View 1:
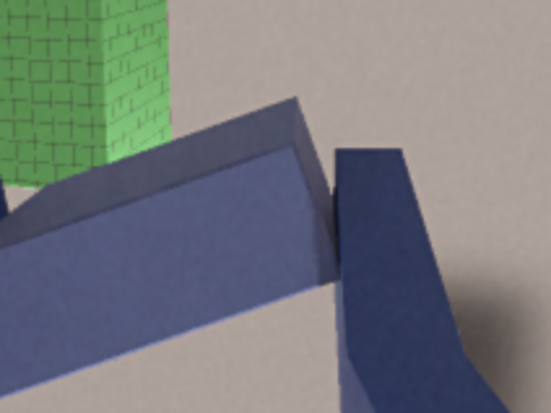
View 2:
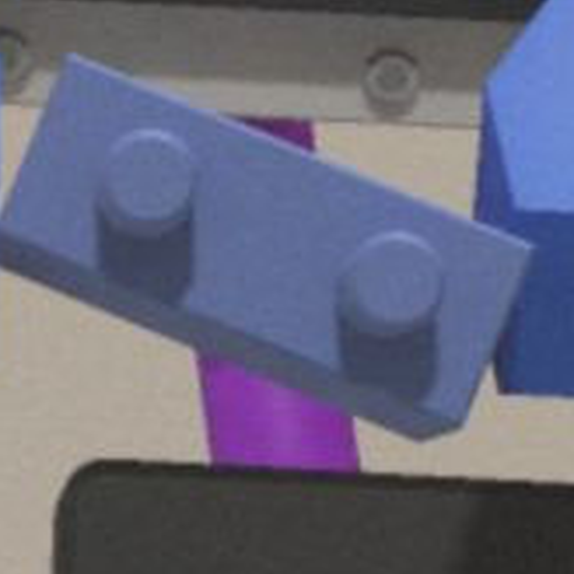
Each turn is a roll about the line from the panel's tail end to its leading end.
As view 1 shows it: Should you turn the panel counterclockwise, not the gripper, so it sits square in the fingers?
No
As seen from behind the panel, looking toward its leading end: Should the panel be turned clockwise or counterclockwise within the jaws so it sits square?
Clockwise
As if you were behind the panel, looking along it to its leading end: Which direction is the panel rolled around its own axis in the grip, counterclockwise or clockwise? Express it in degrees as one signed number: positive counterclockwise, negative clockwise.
20
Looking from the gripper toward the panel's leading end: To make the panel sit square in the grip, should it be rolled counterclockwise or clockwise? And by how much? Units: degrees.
20 degrees clockwise
